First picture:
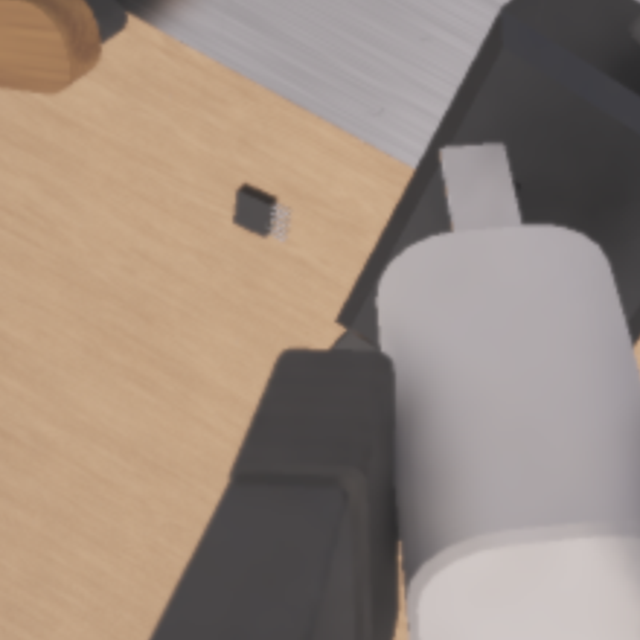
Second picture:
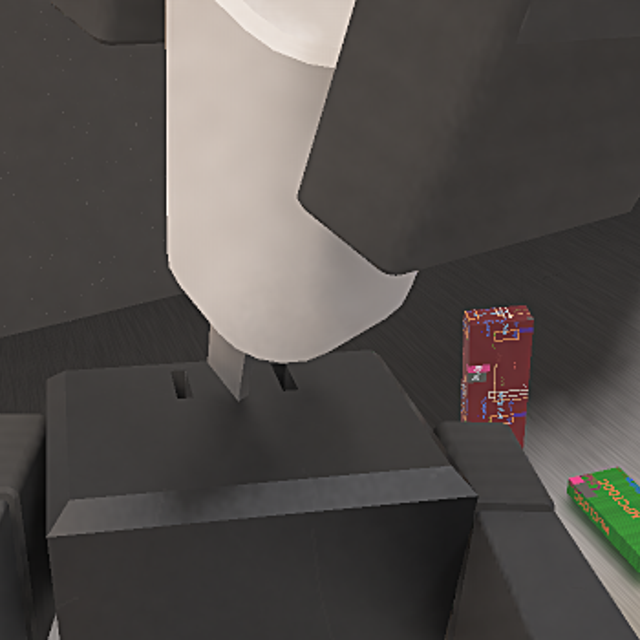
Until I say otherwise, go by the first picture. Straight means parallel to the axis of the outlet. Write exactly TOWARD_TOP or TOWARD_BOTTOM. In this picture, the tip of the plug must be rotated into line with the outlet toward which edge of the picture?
TOWARD_BOTTOM
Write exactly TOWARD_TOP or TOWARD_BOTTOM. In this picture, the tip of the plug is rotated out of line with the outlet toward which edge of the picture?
TOWARD_TOP
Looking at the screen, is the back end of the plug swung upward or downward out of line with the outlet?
downward
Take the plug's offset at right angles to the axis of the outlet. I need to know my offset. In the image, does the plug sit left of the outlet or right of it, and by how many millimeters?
Right of it, 1.9 mm
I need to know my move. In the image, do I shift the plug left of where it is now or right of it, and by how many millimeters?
Left of it, 1.9 mm
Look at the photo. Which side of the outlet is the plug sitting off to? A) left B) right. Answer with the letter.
B
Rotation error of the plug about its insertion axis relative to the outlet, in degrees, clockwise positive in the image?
-26
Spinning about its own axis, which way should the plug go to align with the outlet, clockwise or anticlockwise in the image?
It should go clockwise.
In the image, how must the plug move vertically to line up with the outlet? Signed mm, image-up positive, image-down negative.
-4.1 mm
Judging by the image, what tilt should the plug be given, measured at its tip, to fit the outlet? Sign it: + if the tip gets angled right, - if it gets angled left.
24°
